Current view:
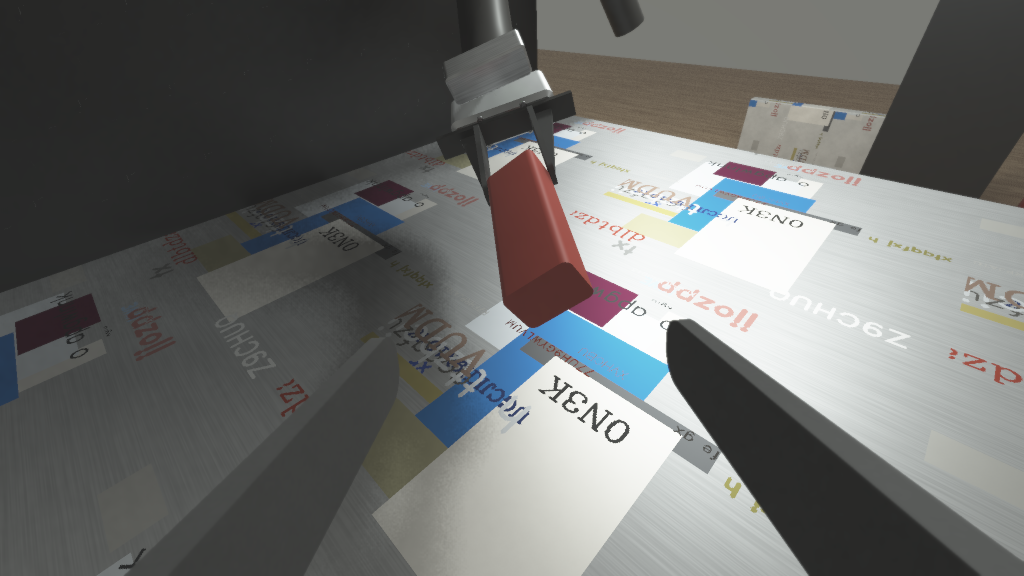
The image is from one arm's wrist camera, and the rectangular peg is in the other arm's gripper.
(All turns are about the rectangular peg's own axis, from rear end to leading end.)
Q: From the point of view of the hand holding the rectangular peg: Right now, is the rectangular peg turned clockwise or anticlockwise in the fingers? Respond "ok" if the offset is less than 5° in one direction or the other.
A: clockwise
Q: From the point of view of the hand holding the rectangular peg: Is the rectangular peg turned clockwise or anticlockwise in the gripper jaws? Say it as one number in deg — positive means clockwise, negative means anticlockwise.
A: 19
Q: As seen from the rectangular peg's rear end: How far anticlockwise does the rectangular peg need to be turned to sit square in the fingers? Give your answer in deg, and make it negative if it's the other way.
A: 19
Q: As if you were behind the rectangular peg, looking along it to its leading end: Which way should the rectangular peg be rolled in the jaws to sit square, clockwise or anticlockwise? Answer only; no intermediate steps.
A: anticlockwise
